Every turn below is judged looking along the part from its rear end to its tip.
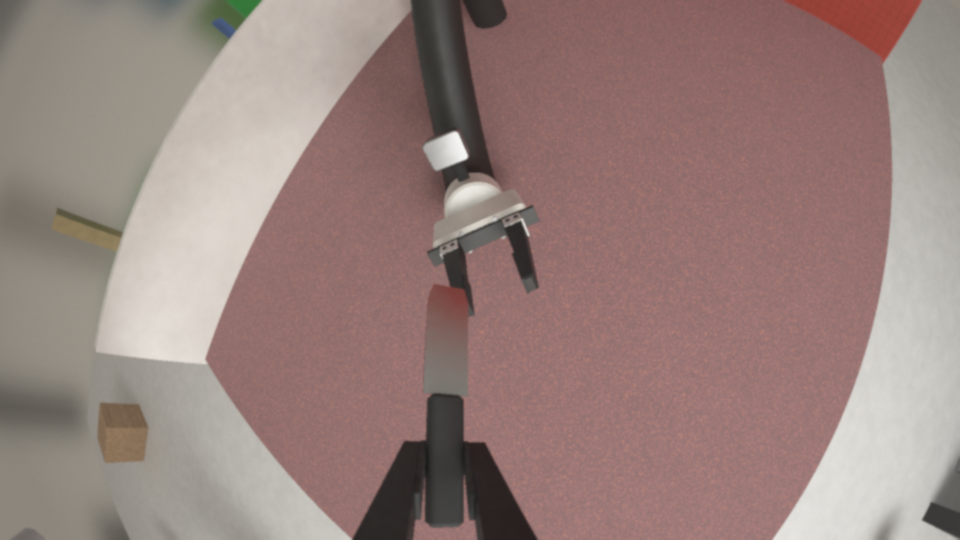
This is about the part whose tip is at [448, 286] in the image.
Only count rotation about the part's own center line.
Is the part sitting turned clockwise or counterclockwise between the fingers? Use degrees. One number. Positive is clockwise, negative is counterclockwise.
19

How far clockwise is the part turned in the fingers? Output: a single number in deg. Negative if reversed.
19
